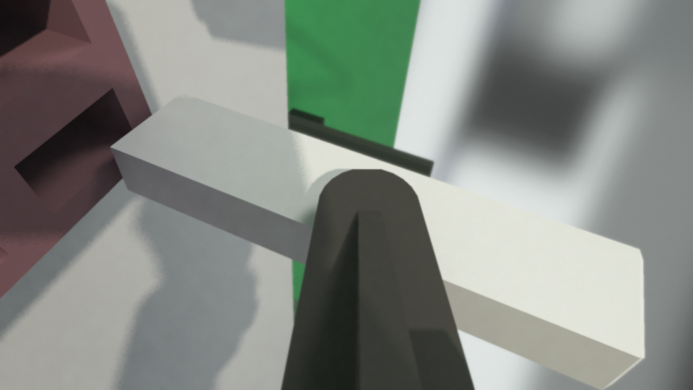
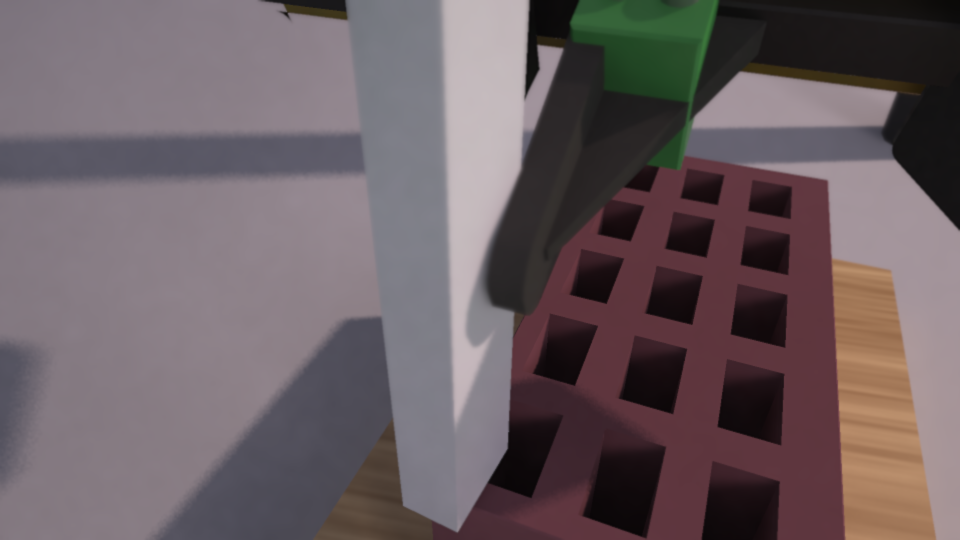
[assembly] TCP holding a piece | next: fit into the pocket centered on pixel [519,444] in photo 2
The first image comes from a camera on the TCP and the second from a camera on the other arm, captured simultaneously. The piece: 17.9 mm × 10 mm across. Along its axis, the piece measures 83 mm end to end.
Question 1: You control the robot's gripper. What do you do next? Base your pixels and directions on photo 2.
Twist the piece 5.4° counterclockwise, as seen from its rear end. Shift the piece 11 mm right and 8 mm to the far side. Then push it straight in.
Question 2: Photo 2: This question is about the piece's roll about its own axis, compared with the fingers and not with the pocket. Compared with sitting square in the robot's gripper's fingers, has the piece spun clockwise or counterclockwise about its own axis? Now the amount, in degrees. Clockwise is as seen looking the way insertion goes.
5.4° clockwise
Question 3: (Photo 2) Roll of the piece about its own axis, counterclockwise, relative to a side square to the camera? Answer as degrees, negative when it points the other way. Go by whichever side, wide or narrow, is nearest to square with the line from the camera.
-30.4
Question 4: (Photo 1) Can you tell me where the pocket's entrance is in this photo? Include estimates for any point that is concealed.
(83, 150)
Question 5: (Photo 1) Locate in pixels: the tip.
(151, 138)
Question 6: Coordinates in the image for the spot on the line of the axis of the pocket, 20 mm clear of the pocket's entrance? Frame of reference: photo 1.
(187, 191)
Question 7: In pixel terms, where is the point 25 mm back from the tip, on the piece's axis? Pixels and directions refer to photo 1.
(268, 183)
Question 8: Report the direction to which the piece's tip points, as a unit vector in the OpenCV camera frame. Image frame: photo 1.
[-0.91, -0.34, 0.25]
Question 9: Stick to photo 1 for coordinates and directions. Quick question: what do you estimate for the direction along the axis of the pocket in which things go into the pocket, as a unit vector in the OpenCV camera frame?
[-0.91, -0.33, 0.24]
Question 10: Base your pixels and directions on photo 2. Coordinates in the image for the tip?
(457, 479)
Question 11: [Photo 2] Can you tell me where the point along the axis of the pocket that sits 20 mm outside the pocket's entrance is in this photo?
(523, 366)
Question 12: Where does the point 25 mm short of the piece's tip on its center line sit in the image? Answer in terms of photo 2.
(454, 375)
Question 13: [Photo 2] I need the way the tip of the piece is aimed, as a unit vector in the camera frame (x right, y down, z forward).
[0.00, 0.80, 0.60]
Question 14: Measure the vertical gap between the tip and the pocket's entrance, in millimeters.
1
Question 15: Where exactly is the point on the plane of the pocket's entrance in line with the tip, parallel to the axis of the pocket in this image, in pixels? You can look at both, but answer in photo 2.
(457, 483)
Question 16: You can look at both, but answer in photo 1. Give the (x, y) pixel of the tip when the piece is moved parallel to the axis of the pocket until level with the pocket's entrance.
(146, 136)
